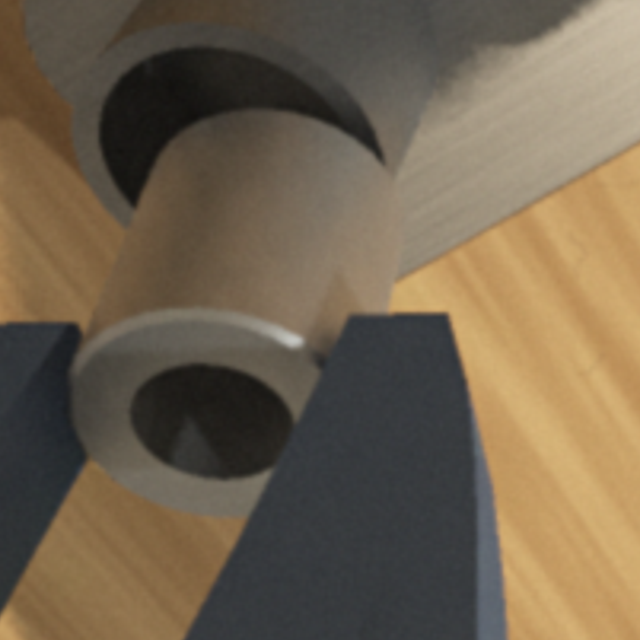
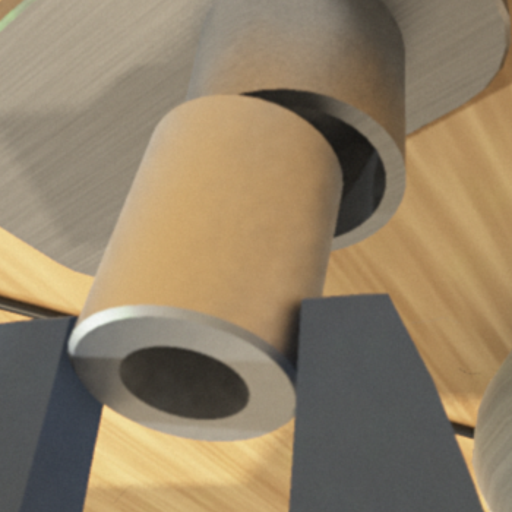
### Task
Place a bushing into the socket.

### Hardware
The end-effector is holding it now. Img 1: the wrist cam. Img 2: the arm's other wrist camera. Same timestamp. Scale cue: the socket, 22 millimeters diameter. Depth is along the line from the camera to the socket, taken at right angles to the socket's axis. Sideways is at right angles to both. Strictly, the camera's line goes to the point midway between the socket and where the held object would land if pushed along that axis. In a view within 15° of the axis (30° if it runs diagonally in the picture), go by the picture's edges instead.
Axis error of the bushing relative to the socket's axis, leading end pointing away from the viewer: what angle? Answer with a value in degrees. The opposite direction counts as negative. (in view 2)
1
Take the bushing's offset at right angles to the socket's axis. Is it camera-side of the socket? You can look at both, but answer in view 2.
Yes.
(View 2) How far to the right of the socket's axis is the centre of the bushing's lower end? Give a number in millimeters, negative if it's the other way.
-4.9
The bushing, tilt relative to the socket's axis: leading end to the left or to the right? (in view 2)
Right
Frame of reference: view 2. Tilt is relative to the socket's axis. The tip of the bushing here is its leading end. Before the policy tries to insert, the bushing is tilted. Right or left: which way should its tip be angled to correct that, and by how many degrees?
Left, 5 degrees
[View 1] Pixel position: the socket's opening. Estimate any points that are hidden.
(230, 158)
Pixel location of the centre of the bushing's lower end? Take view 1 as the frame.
(278, 213)
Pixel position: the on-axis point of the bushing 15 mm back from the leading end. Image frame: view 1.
(245, 321)
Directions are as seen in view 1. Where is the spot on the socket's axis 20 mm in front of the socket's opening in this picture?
(154, 293)
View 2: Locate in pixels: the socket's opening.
(289, 180)
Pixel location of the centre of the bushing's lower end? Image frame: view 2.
(245, 173)
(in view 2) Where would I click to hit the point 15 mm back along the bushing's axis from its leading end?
(215, 279)
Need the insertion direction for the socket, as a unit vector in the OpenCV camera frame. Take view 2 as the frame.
[0.04, -0.80, 0.60]
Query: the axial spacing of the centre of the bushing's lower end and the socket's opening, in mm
2.6
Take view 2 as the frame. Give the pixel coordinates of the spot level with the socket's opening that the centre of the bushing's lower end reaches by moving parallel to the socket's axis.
(248, 157)
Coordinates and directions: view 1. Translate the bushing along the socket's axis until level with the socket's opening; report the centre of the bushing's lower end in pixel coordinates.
(286, 197)
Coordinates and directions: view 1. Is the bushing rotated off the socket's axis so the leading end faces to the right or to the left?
Left
